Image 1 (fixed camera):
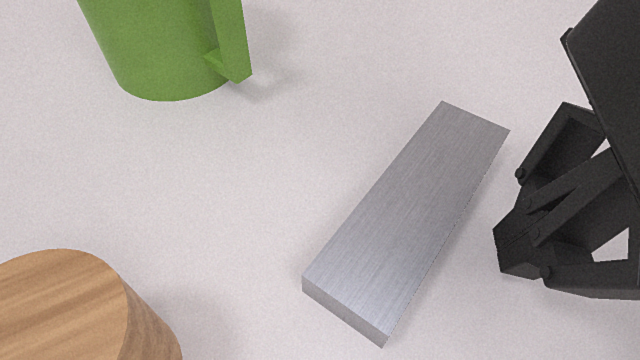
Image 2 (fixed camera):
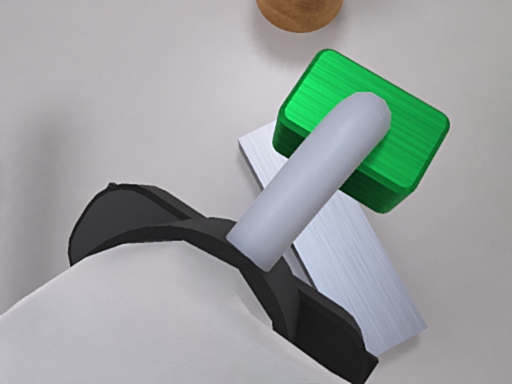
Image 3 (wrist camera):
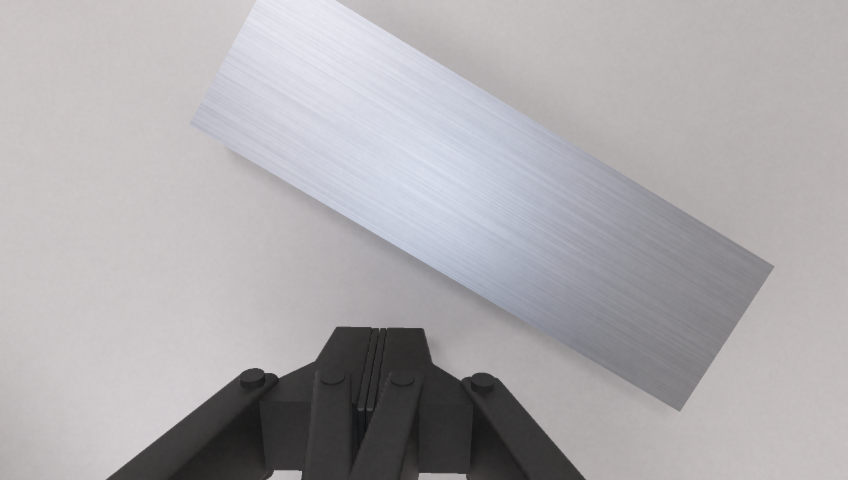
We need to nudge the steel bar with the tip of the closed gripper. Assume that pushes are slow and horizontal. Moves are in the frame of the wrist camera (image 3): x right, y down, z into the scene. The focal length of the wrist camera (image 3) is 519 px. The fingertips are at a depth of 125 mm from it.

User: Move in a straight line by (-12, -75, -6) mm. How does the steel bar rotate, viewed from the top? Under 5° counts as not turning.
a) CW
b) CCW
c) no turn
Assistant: a
